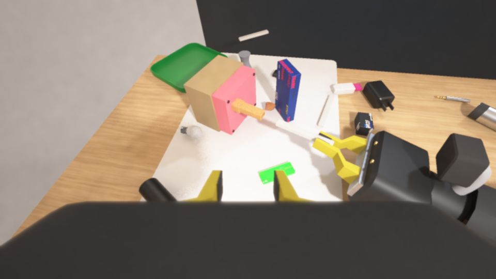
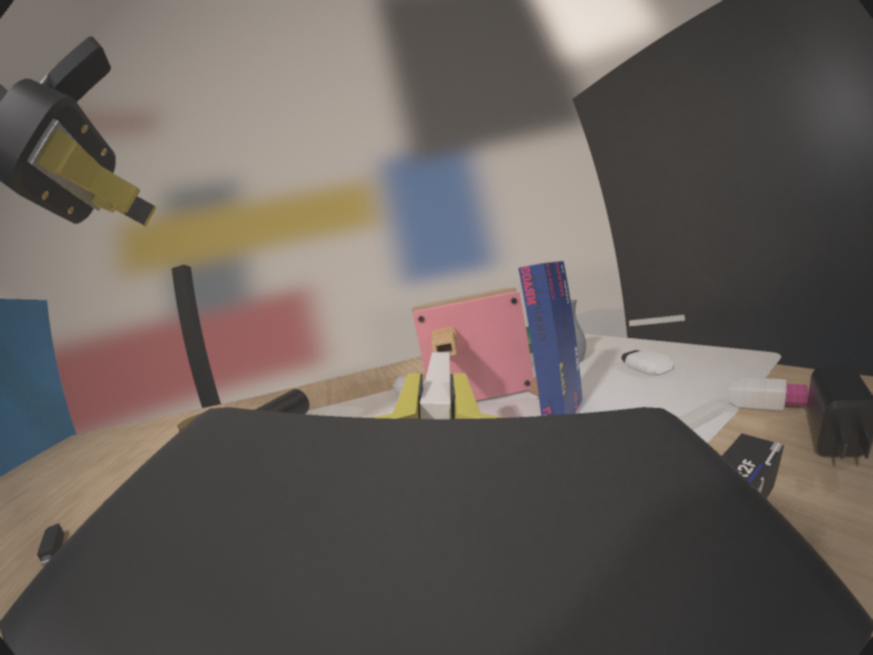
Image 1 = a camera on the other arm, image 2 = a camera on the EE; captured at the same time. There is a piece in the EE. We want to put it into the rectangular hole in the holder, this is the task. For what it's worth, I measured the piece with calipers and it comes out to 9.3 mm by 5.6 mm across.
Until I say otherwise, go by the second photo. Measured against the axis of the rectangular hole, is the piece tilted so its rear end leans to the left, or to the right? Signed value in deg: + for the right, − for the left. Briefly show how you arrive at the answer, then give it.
Tip at [440, 357]
50 mm back along its center line: [437, 385]
If it were straight, that would be at [438, 384]
The difference has a component of 0.6 px to the left
At about 2.62 px/mm, that's 0.6 / 2.62 = 0.2 mm
Its rear end leans asin(0.2 / 50) = 0° that way
So: 0

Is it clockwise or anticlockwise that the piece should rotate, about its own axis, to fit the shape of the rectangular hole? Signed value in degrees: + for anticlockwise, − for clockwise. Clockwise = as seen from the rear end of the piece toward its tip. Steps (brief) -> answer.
Across its tip, its midline runs from [432, 357] to [449, 357]
Matched to the rectangular hole, that would run from [432, 359] to [449, 356]
So it's rolled about 12° clockwise
So: 12

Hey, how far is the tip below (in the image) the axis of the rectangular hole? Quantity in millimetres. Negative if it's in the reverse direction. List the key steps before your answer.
Tip at [440, 357], rectangular hole at [444, 349]
Gap along the axis ≈ 23.1 mm
Pushed straight in, it lands at [441, 349]
Its miss has a component of 0.7 px toward the bottom of the picture
Scale that way ≈ 1.65 px/mm
Offset = 0.7 / 1.65 = 0.4 mm
So: 0.4
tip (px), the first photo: [277, 122]
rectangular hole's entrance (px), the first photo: [262, 115]
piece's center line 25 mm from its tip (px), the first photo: [293, 129]
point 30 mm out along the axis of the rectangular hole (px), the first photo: [282, 123]
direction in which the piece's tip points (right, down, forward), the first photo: [-0.85, -0.39, 0.35]
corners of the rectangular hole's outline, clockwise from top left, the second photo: [435, 345], [451, 342], [453, 352], [437, 355]
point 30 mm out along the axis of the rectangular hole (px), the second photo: [443, 359]
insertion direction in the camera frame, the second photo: [0.03, -0.12, 0.99]
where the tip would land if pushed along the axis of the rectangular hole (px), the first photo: [262, 116]
